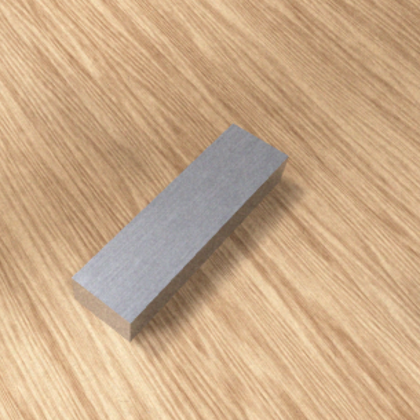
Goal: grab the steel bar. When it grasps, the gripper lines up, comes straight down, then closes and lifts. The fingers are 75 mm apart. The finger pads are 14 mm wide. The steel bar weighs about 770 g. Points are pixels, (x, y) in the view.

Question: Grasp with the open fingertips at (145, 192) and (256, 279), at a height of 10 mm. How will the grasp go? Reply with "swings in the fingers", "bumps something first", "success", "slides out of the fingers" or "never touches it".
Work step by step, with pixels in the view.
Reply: Way in: clear.
The fingers overlap it by 10 mm from their tips.
Width at the pads: 36 mm
Once gripped, the pads press on it head-on.
Weight: about 770 g
Center of mass: (185, 225), 1 mm horizontally from the middle of where it's gripped
The pads can hold that.
Answer: success
